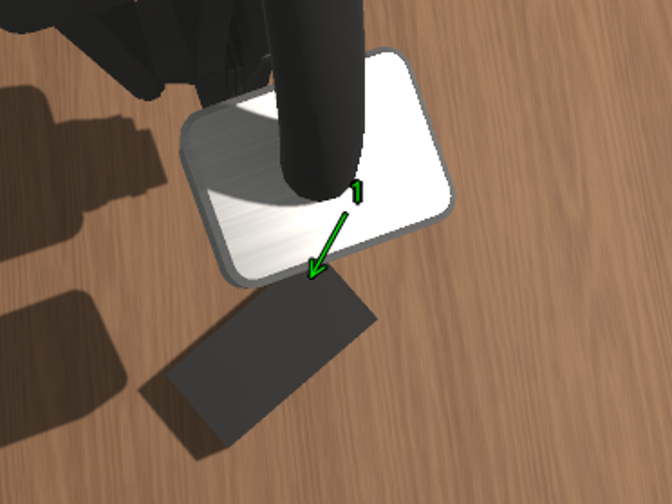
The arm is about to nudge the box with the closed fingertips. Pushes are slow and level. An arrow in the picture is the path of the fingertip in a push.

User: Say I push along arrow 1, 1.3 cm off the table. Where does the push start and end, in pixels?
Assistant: From (345, 213) to (311, 276)

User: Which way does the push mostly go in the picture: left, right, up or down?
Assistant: down

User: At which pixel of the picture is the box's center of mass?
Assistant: (271, 349)

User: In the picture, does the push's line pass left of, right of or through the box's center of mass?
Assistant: Through it

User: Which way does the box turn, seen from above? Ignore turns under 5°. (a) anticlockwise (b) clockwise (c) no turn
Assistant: c
